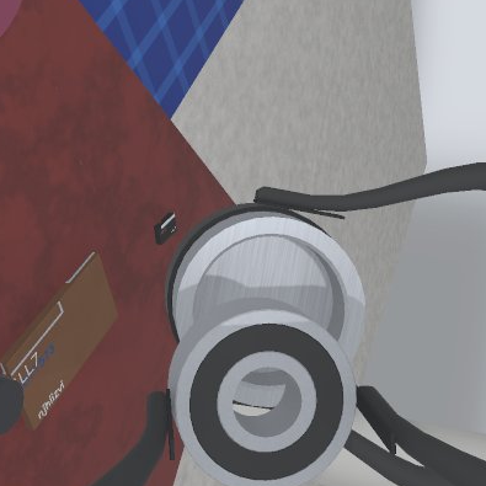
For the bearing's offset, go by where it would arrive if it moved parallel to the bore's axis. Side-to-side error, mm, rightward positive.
-10.9 mm
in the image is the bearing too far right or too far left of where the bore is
too far left
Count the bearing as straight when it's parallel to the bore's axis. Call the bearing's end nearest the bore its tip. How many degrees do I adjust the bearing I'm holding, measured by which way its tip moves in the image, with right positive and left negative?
4°
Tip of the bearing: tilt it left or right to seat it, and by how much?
Right by 4°
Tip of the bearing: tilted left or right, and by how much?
Left by 4°
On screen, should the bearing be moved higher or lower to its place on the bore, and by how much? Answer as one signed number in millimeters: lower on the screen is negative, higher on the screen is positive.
+9.9 mm
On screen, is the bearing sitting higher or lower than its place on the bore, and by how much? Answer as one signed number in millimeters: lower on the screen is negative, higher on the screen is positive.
-9.9 mm
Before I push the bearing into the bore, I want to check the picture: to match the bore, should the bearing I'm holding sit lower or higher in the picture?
higher
